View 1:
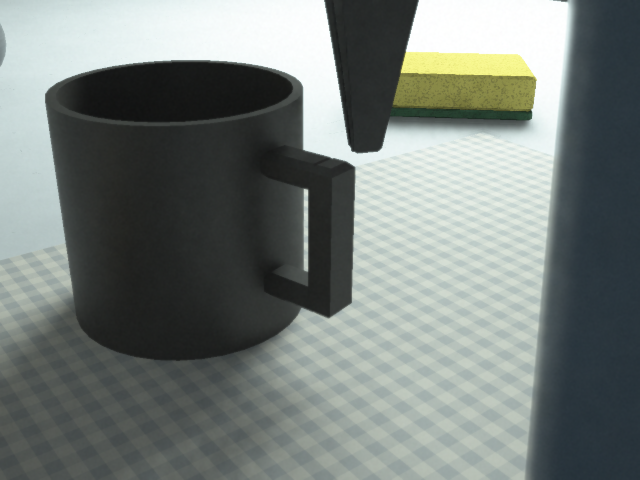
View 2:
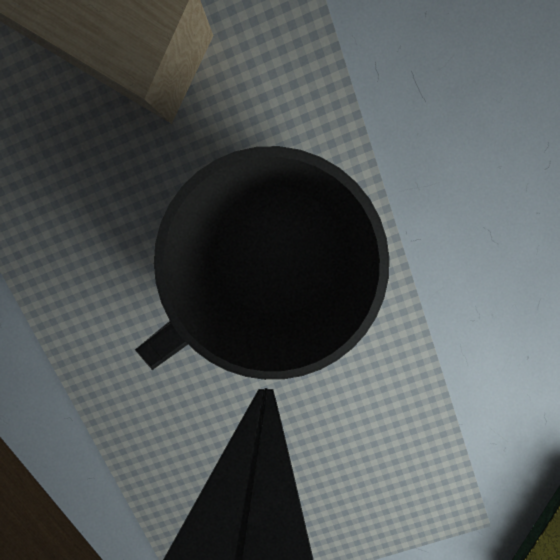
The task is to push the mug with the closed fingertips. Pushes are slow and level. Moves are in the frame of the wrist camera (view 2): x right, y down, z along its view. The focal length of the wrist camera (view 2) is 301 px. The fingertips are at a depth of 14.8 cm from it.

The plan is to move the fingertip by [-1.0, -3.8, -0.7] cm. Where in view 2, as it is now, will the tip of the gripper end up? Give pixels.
[243, 321]

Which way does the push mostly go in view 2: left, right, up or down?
up

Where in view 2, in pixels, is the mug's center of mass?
[266, 263]

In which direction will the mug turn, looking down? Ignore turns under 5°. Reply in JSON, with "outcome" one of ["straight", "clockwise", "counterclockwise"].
{"outcome": "clockwise"}

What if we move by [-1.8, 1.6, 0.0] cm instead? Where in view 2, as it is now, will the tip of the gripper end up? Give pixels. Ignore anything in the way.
[229, 430]

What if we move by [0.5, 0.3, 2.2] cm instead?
[277, 388]
